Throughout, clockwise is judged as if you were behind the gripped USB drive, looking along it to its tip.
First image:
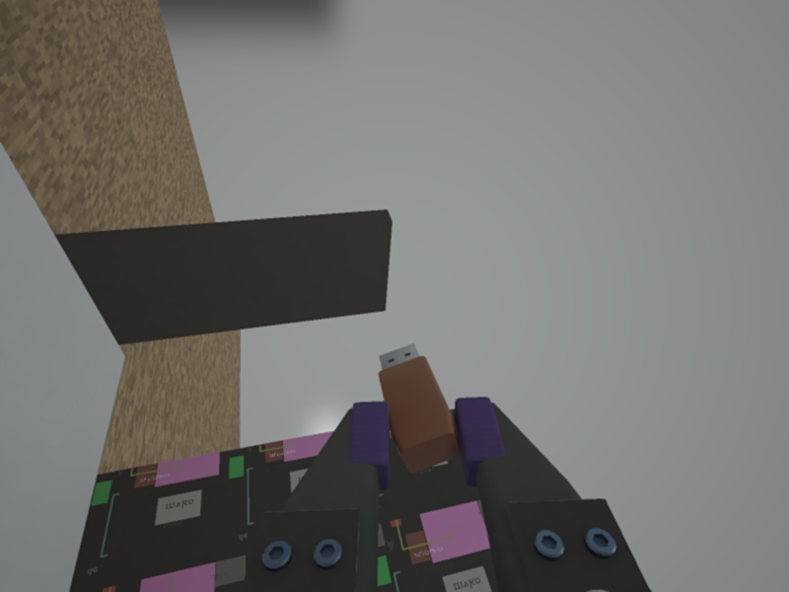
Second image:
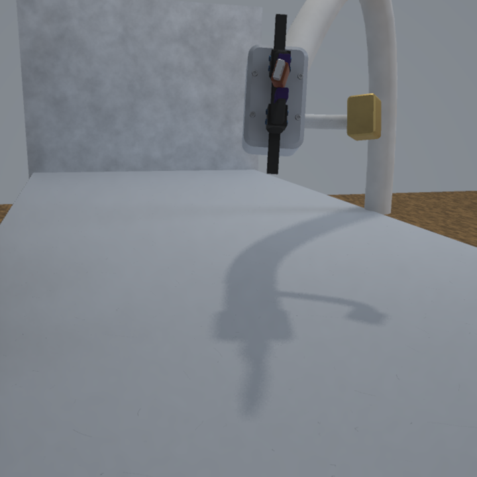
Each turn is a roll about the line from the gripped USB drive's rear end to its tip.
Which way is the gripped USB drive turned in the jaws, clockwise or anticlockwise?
anticlockwise
